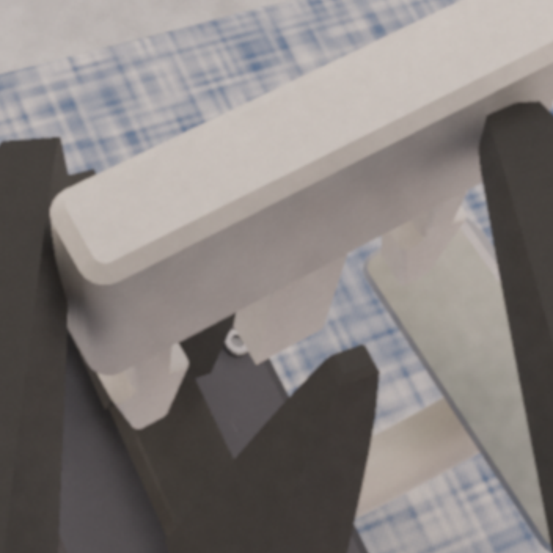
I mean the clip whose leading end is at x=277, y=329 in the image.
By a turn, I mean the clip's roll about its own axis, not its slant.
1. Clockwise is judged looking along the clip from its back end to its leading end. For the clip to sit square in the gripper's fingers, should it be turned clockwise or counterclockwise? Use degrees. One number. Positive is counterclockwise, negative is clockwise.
-27

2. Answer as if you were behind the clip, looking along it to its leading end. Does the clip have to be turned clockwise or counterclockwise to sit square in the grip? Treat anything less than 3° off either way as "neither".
Clockwise
